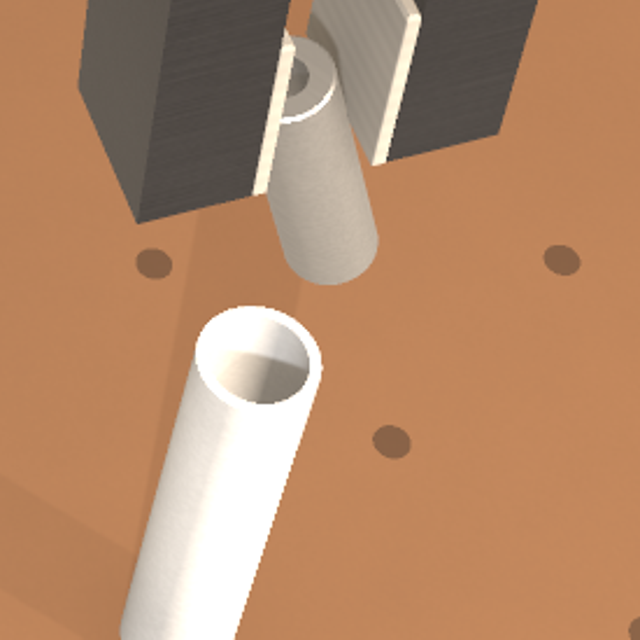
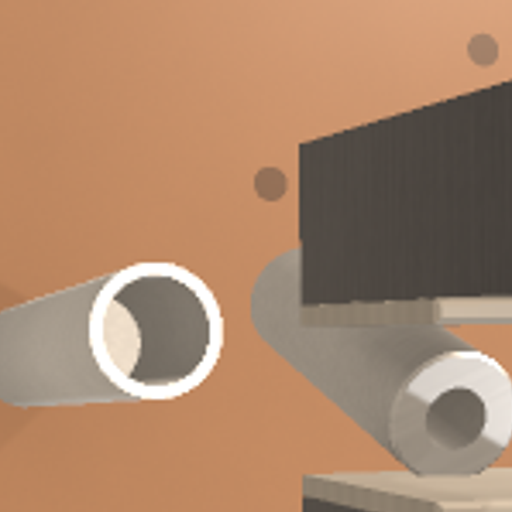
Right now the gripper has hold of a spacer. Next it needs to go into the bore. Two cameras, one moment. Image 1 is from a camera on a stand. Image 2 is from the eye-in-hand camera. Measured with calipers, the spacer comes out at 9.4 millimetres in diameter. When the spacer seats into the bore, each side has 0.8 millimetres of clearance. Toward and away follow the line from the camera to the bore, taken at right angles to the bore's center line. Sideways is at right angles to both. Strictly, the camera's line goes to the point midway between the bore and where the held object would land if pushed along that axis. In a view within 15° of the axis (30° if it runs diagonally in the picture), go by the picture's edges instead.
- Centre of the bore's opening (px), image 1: [258, 359]
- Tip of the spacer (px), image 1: [330, 243]
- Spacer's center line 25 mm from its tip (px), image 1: [295, 113]
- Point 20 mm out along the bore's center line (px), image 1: [290, 255]
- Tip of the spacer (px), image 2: [303, 301]
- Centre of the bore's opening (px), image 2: [156, 330]
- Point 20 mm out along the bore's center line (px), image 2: [219, 318]
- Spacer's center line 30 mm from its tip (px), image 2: [446, 411]
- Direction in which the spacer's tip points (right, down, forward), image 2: [-0.28, -0.27, 0.92]
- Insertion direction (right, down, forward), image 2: [-0.30, 0.05, 0.95]
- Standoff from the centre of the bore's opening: 28.6 mm
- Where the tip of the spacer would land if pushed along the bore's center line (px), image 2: [201, 321]
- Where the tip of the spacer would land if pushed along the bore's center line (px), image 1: [282, 394]

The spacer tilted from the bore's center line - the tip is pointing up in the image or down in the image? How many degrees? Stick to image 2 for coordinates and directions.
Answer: Up, 18 degrees

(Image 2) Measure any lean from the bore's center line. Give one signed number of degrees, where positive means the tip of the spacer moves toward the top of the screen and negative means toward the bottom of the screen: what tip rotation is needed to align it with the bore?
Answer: -18

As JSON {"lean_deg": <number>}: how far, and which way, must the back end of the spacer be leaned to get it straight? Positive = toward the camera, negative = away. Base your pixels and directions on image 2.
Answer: {"lean_deg": -5}

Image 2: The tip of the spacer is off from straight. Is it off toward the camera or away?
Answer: away

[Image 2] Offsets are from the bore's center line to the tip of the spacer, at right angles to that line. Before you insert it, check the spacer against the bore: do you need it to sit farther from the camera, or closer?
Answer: Closer

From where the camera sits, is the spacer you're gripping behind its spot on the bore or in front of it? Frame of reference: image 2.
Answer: Behind
